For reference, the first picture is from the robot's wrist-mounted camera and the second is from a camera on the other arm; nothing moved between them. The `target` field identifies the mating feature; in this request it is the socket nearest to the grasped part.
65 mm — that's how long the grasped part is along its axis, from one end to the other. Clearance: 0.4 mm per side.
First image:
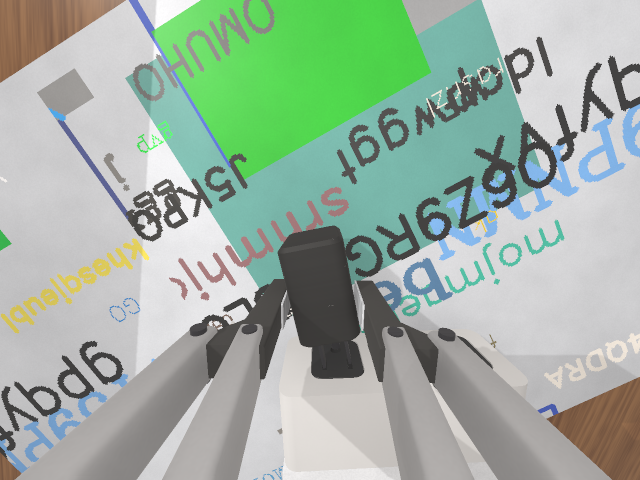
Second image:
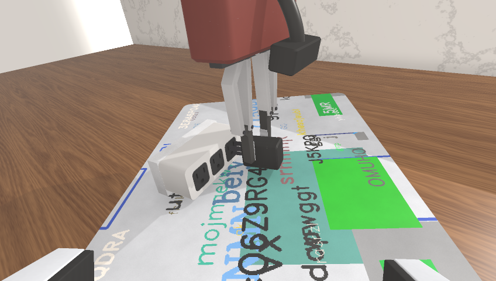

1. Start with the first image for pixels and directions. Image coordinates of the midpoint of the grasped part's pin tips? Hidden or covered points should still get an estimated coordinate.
[336, 354]
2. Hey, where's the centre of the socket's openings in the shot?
[336, 356]
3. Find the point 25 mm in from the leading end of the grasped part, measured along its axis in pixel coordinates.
[327, 311]
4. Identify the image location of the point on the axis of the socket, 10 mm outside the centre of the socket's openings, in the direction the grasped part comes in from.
[335, 339]
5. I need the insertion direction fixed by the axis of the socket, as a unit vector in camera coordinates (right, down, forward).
[0.03, 0.98, 0.18]
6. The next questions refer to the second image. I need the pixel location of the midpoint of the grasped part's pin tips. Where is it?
[232, 149]
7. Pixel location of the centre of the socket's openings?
[231, 149]
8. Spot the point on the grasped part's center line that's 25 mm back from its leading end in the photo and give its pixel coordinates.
[250, 150]
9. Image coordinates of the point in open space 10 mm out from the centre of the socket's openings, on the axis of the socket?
[237, 150]
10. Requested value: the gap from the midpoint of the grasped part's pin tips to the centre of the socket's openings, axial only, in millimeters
2.3
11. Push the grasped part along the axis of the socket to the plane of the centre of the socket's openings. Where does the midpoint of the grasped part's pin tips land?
[231, 148]
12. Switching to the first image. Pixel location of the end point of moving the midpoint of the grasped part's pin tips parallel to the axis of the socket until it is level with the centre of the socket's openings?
[336, 358]
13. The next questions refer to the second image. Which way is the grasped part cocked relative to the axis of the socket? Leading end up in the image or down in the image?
down
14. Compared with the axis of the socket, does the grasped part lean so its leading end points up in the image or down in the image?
down
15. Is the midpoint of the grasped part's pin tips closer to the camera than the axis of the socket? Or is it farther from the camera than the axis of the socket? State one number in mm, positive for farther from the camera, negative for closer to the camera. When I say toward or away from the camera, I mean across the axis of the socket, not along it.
-0.8
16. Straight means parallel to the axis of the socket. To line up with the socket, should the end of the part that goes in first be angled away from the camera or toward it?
away
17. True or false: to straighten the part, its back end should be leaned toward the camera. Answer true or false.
true
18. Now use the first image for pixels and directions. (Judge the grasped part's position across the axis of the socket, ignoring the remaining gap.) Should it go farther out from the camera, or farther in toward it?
Farther out from the camera, 1.1 mm.
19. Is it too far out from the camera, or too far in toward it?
Too far in toward the camera, 1.1 mm.
